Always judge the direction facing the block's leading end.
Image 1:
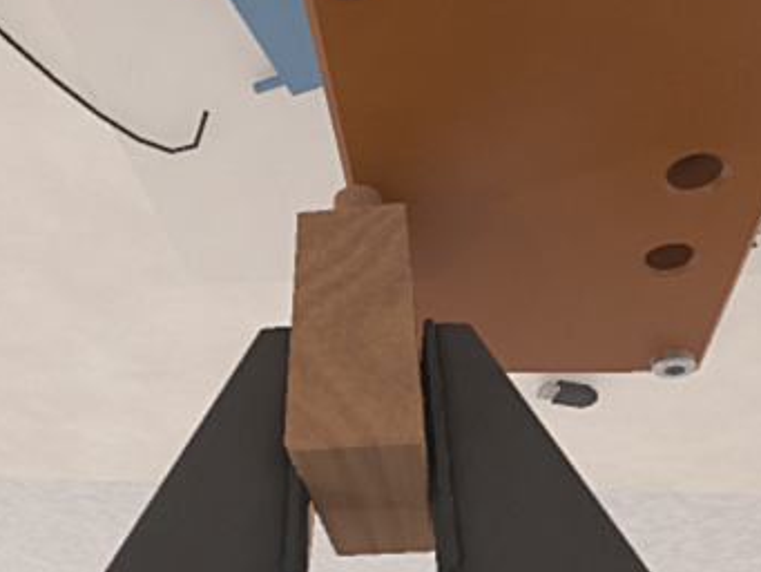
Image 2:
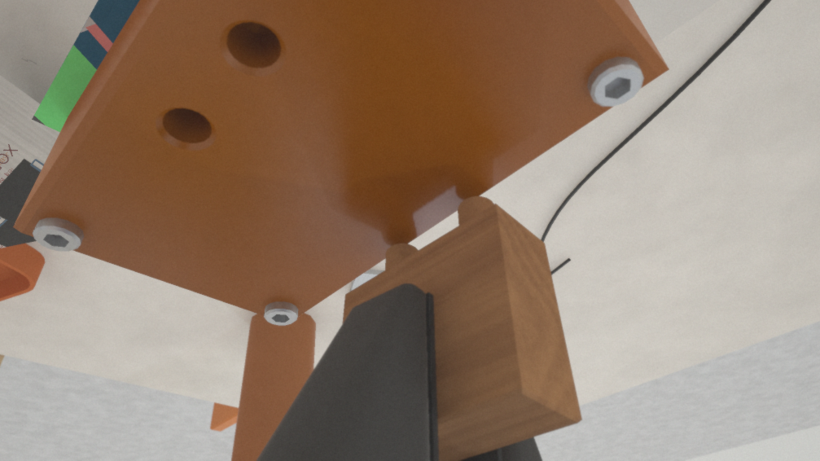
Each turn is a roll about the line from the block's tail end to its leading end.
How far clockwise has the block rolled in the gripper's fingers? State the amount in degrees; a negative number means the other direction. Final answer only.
5.3
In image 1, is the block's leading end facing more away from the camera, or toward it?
Away
